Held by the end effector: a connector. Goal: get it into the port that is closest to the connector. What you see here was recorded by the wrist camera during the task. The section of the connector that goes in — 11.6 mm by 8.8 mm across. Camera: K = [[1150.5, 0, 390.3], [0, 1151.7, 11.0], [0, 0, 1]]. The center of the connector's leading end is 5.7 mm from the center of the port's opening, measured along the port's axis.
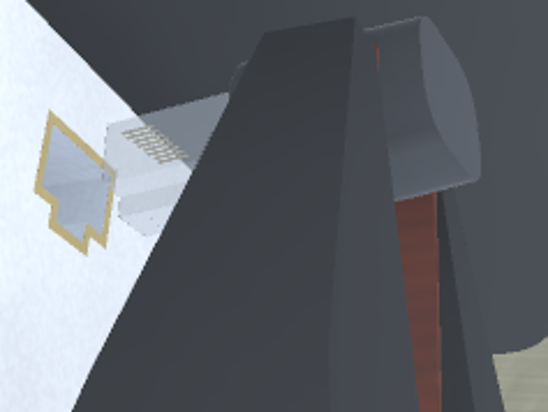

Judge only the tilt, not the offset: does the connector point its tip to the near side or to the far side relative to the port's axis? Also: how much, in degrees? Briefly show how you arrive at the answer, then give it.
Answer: Tip at (134, 178)
30 mm back along its center line: (409, 109)
If it were straight, that would be at (417, 134)
The difference has a component of 2.9 px to the near side
At about 2.48 px/mm, that's 2.9 / 2.48 = 1.2 mm
Its back end leans asin(1.2 / 30) = 2° that way, so its tip points to the far side
Answer: far side, 2 degrees
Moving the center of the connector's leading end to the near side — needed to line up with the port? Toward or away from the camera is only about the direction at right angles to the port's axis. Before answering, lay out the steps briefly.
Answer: Tip at (134, 178), port at (77, 180)
Gap along the axis ≈ 5.7 mm
Pushed straight in, it lands at (84, 186)
Its miss has a component of 6.0 px to the far side
Scale that way ≈ 5.06 px/mm
Offset = 6.0 / 5.06 = 1.2 mm
Answer: yes
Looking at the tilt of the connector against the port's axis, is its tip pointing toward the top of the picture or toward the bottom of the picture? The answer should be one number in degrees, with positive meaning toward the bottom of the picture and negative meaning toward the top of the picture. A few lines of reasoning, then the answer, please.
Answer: Tip at (134, 178)
30 mm back along its center line: (409, 109)
If it were straight, that would be at (417, 134)
The difference has a component of 25.2 px toward the top of the picture
At about 10.56 px/mm, that's 25.2 / 10.56 = 2.4 mm
Its back end leans asin(2.4 / 30) = 5° that way, so its tip points toward the bottom of the picture
Answer: +5
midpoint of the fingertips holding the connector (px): (367, 101)
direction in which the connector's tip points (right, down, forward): [-0.93, 0.26, 0.27]
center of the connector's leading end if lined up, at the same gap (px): (128, 172)
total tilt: 5 degrees
